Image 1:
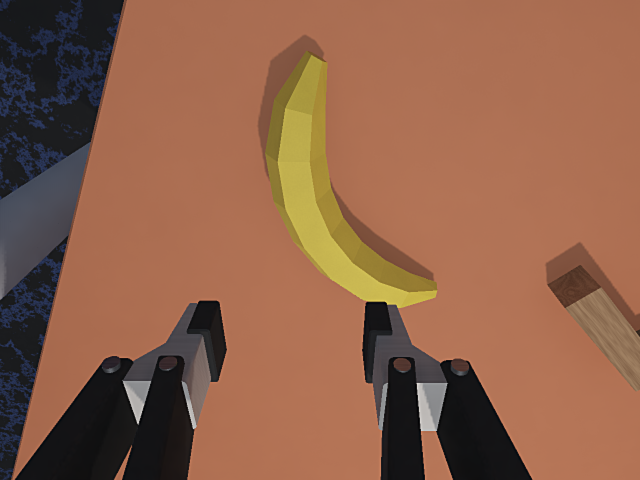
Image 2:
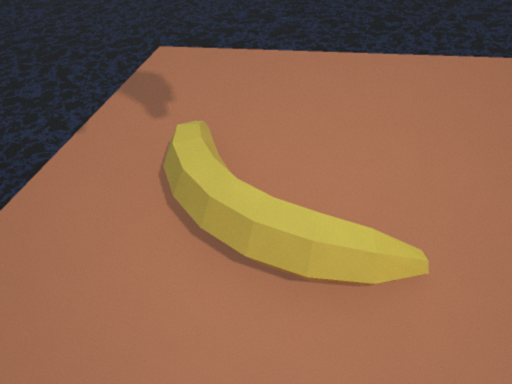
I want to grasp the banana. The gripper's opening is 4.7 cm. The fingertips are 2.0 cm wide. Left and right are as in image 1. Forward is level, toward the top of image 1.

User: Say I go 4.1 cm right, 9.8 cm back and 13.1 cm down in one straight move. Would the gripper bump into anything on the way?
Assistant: Yes
